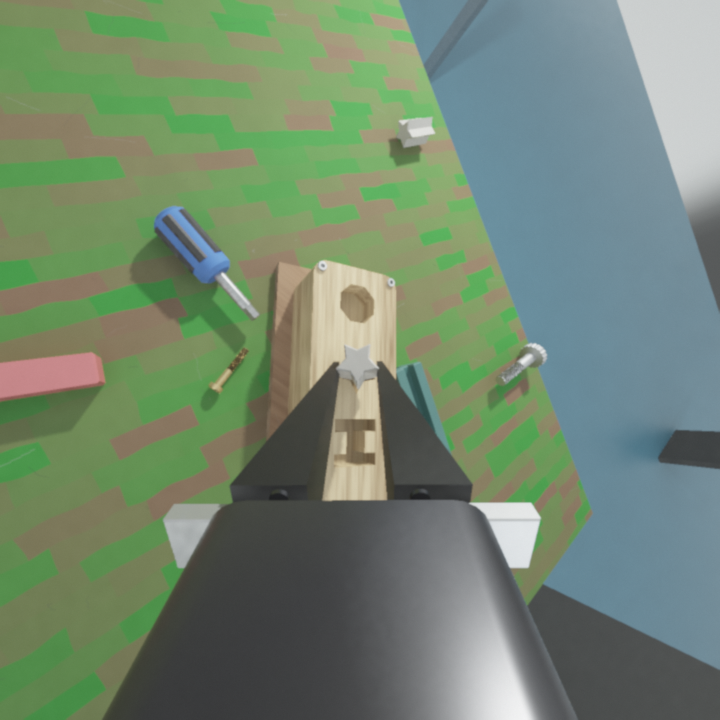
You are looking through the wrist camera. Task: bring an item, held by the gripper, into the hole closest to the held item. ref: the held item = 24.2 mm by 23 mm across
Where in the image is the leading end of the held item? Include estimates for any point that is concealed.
(358, 371)
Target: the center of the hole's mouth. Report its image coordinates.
(356, 370)
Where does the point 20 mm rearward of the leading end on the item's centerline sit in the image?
(357, 366)
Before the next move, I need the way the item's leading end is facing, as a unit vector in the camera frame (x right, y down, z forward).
[0.02, 0.18, 0.98]
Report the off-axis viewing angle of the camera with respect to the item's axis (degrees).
8.5
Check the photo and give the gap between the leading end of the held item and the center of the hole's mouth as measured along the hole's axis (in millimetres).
5.3
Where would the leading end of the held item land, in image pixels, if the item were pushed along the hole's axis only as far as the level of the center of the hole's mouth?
(354, 372)
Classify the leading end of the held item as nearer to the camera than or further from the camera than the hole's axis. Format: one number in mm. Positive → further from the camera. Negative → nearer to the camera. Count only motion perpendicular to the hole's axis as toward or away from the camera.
-1.7
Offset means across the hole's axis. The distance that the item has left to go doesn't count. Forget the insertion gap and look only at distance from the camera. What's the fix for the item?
Move it away from the camera.
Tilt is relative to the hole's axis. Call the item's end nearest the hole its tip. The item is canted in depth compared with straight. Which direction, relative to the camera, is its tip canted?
Away from the camera
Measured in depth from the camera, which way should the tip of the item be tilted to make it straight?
Toward the camera
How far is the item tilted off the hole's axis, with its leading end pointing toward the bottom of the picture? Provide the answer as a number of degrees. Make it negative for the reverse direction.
+8.6
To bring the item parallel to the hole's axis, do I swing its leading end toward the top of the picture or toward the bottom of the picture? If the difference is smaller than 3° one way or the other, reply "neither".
up
